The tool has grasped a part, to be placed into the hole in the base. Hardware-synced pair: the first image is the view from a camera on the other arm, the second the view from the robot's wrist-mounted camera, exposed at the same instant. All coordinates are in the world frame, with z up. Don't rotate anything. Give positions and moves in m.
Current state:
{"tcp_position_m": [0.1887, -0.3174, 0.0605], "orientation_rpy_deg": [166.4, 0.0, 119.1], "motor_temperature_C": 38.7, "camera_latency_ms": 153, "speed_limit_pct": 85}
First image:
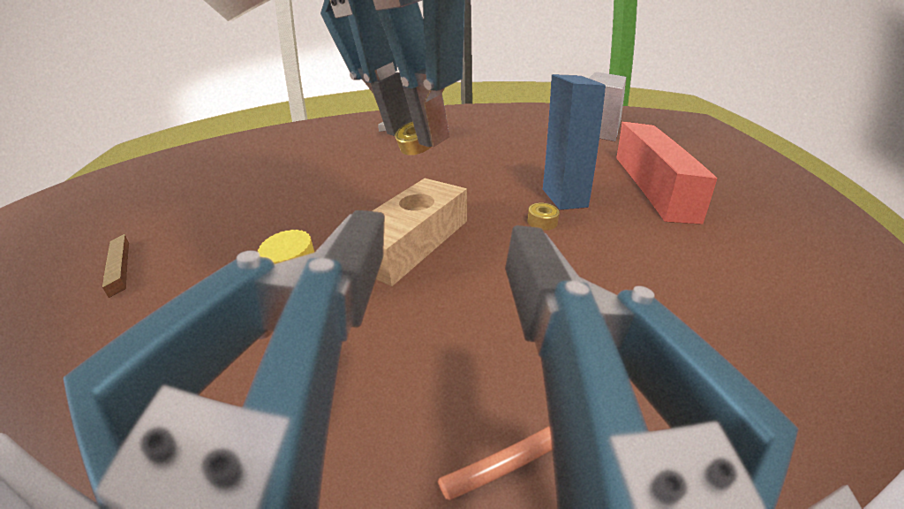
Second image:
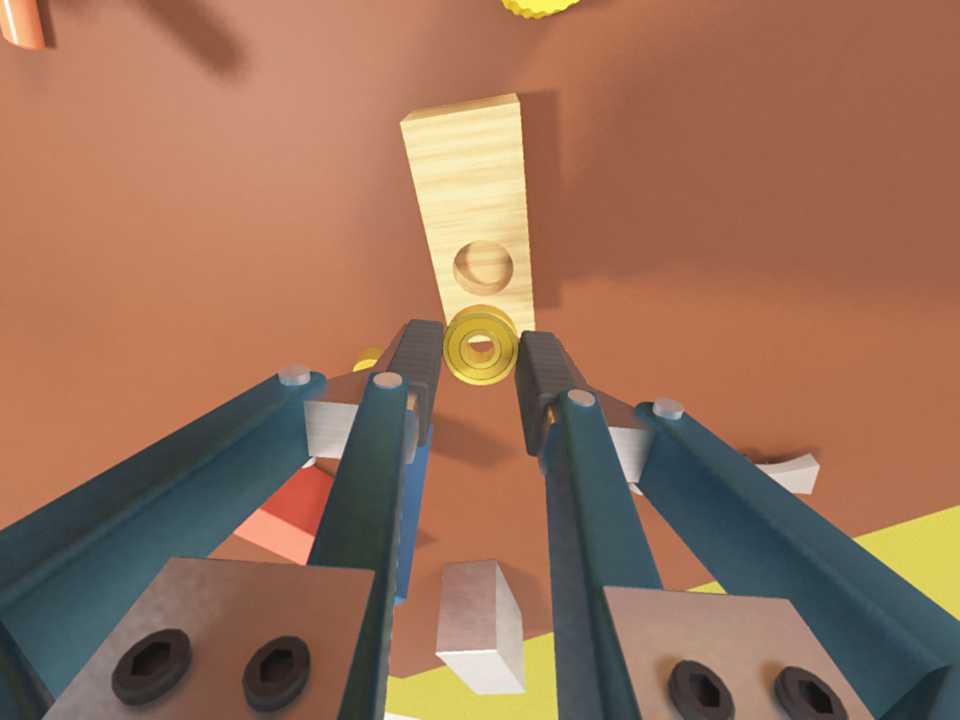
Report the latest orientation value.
[166.4, 0.0, 119.1]

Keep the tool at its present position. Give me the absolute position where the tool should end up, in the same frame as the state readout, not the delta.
[0.1887, -0.3174, 0.0605]

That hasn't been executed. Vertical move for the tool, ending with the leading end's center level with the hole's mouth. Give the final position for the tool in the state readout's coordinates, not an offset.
[0.1887, -0.3174, 0.0278]
